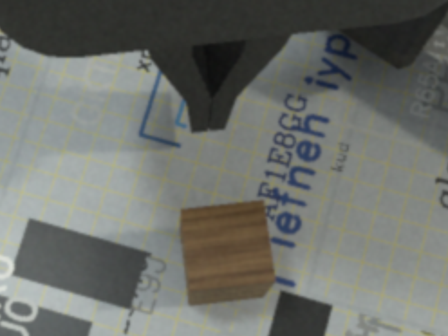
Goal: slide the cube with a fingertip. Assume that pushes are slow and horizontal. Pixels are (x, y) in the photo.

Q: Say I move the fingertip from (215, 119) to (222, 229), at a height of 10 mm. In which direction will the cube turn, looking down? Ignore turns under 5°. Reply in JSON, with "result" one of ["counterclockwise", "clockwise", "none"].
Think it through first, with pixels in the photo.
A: In the photo, it goes mostly down.
The center of mass is at (224, 256).
The push's line passes through the center of mass.
Pushing down, through the center of mass, slides it with almost no turn.
Answer: {"result": "none"}
